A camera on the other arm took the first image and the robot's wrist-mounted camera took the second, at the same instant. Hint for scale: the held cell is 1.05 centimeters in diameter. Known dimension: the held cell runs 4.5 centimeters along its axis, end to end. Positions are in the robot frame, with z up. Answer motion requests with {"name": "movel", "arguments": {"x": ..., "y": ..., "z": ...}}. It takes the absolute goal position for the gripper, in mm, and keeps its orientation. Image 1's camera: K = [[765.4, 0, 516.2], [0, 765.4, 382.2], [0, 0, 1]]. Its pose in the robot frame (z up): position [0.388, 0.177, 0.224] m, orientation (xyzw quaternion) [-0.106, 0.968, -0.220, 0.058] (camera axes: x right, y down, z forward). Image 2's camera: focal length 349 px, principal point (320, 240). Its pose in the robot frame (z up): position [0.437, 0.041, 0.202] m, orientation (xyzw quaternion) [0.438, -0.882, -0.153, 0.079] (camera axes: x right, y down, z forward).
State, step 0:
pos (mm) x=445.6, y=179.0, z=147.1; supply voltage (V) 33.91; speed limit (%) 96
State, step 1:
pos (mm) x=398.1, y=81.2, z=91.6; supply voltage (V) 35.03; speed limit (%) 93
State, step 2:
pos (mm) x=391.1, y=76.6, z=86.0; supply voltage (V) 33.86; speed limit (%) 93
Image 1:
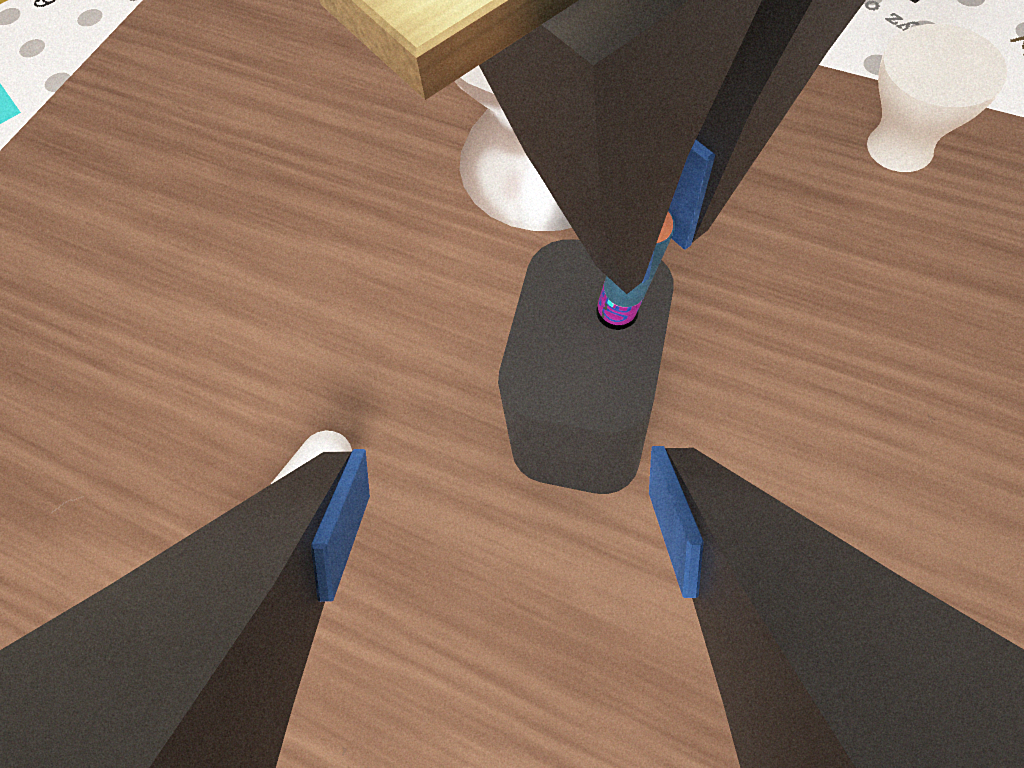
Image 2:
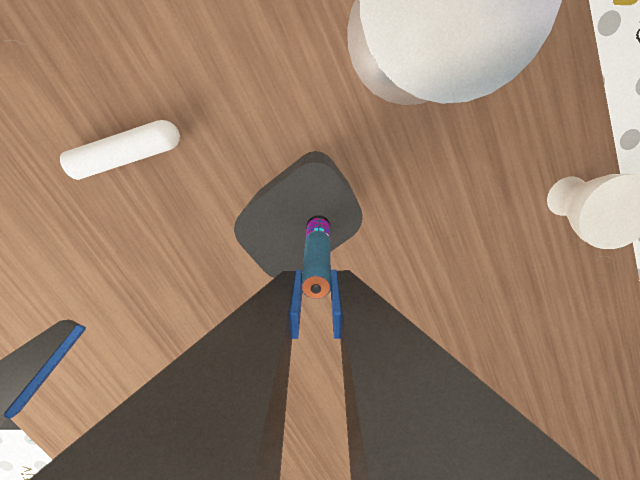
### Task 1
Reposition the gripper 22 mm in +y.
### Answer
{"name": "movel", "arguments": {"x": 391.1, "y": 98.6, "z": 86.0}}
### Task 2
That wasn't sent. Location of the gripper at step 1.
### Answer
x=398.1, y=81.2, z=91.6
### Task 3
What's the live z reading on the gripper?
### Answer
86.0 mm
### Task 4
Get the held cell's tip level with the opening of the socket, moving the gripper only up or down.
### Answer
{"name": "movel", "arguments": {"x": 391.1, "y": 76.6, "z": 83.8}}
